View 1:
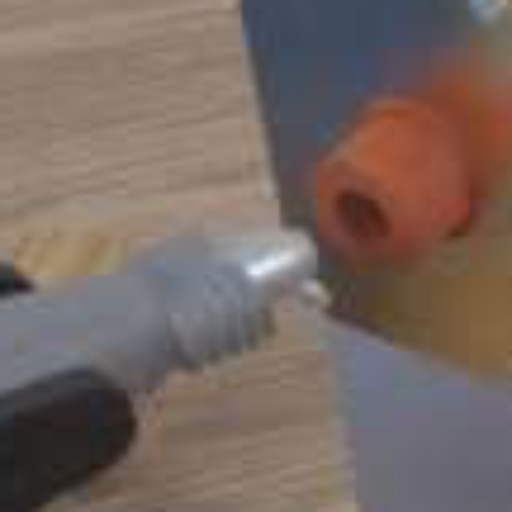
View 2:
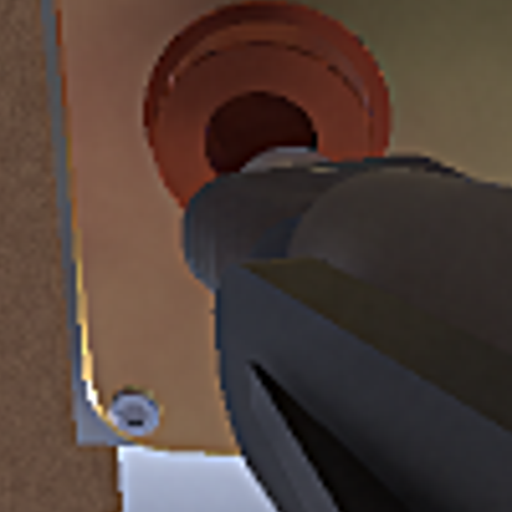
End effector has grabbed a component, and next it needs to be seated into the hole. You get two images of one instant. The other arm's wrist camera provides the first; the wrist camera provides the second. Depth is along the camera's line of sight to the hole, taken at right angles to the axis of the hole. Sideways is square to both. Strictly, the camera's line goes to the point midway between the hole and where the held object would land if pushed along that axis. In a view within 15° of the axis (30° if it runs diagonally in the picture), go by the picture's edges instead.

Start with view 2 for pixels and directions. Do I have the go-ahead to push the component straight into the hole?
No. Swing the component's back end 22° left and 2° down in the image, pivoting on its tip. Move the component 1.3 mm left and 1.6 mm up in the image. Then push it straight in.
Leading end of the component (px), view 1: (307, 248)
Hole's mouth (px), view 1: (363, 218)
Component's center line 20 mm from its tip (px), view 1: (180, 305)
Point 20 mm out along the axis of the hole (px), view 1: (276, 294)
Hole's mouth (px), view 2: (260, 144)
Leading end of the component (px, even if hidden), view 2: (270, 191)
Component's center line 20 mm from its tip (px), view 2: (365, 252)
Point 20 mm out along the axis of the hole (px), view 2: (253, 196)
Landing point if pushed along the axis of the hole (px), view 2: (273, 161)
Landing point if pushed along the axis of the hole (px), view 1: (356, 207)

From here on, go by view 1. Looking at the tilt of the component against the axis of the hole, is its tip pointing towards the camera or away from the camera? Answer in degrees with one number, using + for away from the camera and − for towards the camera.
-15

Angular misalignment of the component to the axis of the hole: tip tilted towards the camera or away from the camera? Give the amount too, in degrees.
15° towards

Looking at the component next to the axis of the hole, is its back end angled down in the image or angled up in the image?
Up

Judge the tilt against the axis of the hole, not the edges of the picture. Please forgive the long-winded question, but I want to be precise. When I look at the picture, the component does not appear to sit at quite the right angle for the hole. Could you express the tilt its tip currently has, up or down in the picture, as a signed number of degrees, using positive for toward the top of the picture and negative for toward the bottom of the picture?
-16°

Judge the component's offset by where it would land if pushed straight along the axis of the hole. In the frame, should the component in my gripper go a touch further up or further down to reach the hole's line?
down

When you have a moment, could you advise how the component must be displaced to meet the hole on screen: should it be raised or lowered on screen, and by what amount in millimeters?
Lowered, 2.0 mm
